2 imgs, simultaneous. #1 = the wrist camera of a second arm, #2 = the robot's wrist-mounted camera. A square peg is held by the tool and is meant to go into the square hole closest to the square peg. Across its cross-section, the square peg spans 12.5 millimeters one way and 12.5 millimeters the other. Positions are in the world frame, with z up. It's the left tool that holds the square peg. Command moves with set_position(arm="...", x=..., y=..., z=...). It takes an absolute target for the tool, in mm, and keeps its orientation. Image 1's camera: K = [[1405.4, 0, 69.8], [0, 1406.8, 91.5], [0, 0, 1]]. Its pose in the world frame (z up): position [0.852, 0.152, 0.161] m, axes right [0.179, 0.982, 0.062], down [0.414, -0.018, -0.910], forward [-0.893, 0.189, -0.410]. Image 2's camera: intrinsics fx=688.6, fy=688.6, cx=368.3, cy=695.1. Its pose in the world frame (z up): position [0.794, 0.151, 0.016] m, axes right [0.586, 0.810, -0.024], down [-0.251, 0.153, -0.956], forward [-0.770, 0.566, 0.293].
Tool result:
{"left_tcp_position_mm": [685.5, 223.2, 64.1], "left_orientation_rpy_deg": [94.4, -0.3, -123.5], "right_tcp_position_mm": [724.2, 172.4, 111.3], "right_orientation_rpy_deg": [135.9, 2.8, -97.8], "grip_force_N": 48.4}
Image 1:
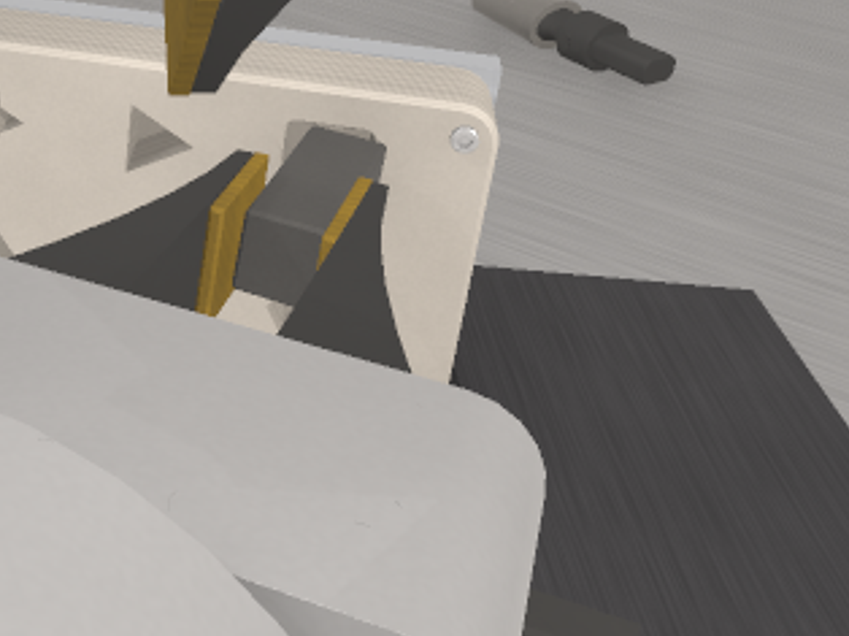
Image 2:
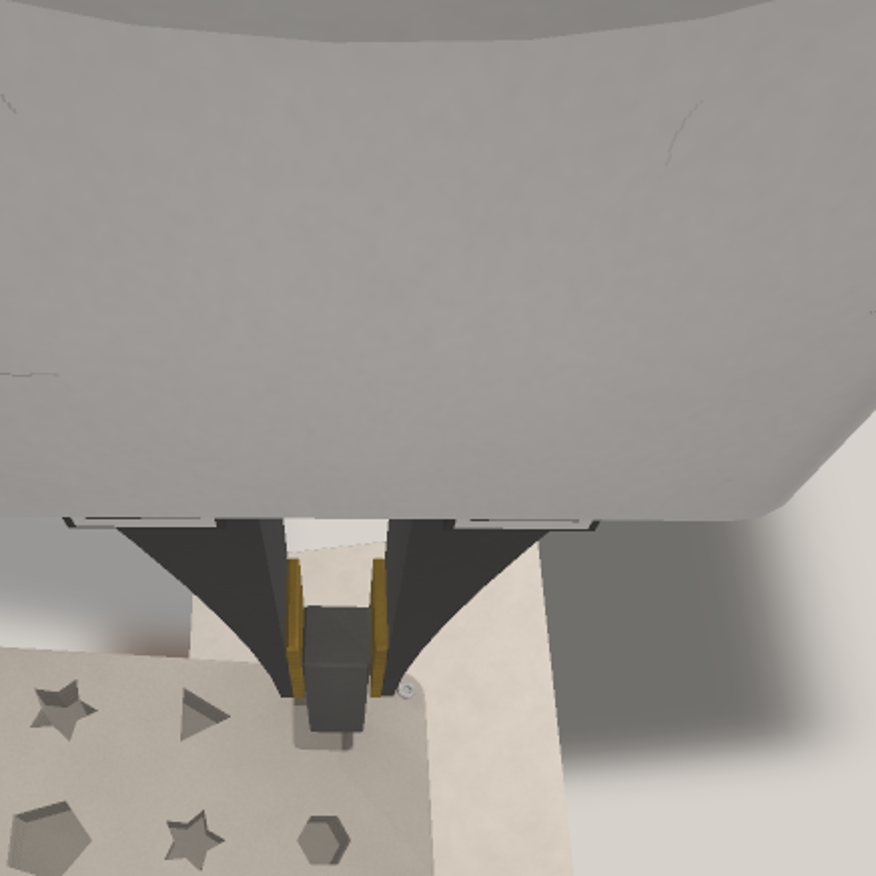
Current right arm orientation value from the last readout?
[135.9, 2.8, -97.8]

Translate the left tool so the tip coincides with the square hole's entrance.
set_position(arm="left", x=680.8, y=222.4, z=62.1)

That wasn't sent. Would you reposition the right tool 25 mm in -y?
set_position(arm="right", x=724.2, y=147.4, z=111.3)
